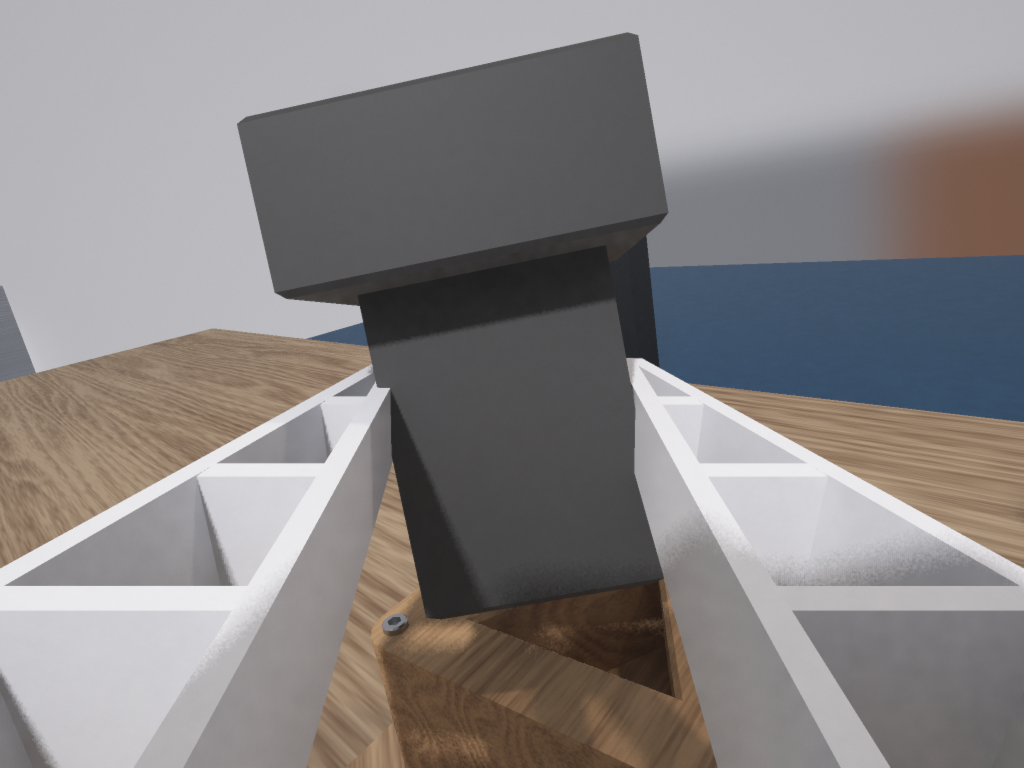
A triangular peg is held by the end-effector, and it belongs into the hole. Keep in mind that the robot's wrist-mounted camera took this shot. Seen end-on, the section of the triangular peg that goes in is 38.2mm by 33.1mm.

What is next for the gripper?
Swing the triangular peg's top 2° to the right and 12° toward the viewer, pivoting on its bottom. Turn it 37° clockwise, as seen from its top. Move the triangular peg 8 mm to the right and 4 mm away from the viewer. Then slide it straight in.
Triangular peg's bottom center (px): (545, 577)
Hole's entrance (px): (598, 612)
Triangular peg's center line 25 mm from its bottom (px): (518, 438)
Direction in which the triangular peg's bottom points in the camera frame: [0.19, 0.98, 0.08]
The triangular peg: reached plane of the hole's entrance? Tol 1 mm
No
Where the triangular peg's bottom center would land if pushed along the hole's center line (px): (554, 632)
